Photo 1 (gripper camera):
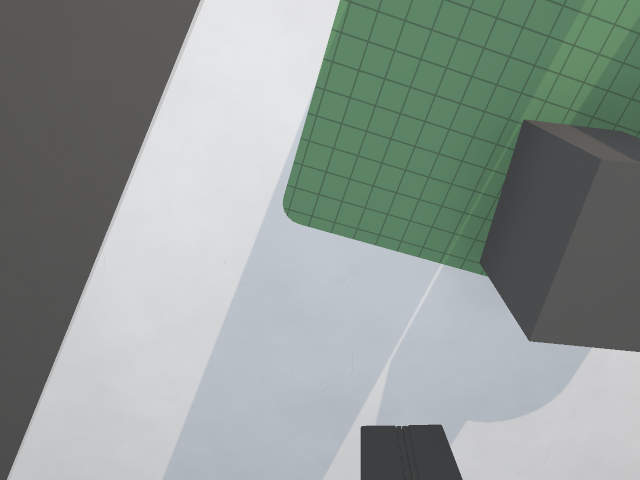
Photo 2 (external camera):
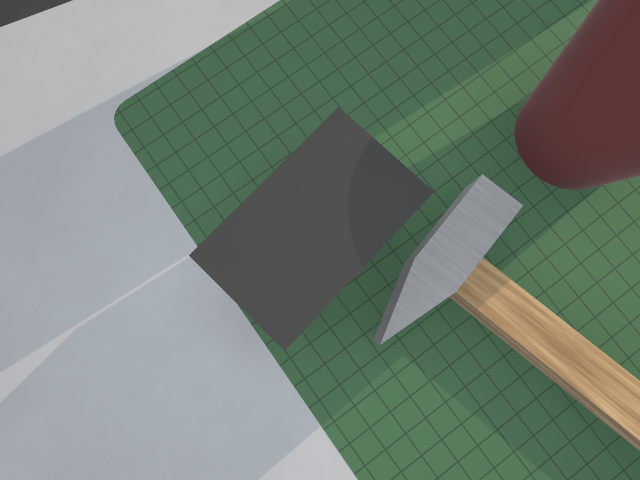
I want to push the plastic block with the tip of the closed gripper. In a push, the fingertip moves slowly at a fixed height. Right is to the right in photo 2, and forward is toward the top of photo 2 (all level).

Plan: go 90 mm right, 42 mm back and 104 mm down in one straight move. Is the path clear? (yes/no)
no
